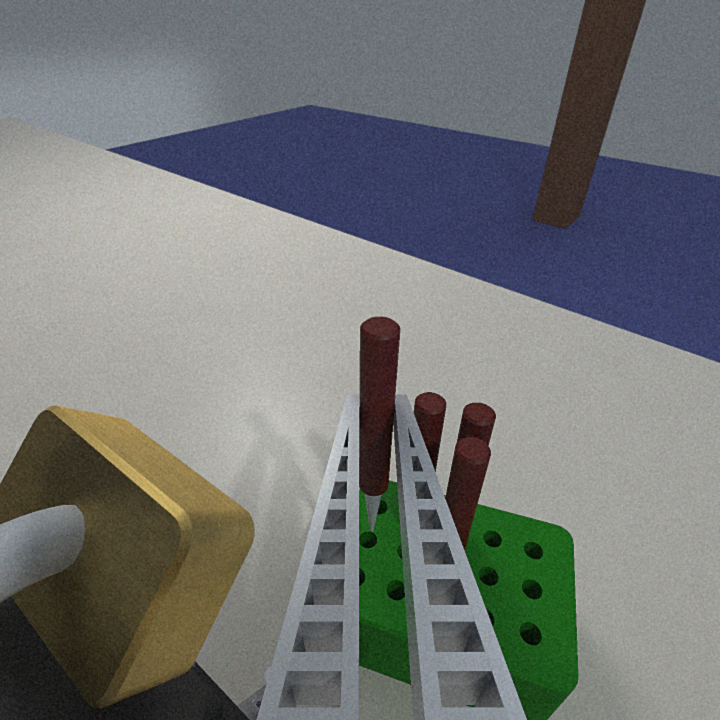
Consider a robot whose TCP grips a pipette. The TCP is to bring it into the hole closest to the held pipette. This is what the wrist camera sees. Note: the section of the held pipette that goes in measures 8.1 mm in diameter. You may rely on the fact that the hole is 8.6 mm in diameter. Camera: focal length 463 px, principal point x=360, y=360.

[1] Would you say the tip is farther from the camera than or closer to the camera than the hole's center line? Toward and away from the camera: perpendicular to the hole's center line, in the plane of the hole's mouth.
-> closer
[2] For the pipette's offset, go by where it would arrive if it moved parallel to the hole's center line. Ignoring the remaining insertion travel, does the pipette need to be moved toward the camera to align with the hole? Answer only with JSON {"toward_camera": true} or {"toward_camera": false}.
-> {"toward_camera": false}
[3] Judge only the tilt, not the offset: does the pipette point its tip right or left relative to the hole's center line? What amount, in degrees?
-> 0 degrees
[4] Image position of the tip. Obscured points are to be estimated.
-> x=371, y=530
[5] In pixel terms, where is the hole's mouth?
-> x=368, y=539
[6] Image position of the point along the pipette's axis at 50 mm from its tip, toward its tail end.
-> x=374, y=458
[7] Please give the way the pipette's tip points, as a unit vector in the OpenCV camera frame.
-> [-0.01, 0.78, 0.63]
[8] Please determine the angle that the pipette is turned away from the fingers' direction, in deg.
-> 90 degrees
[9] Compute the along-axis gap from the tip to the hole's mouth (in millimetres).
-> 10.8 mm
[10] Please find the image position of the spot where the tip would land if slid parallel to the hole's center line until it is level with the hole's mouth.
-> x=371, y=542
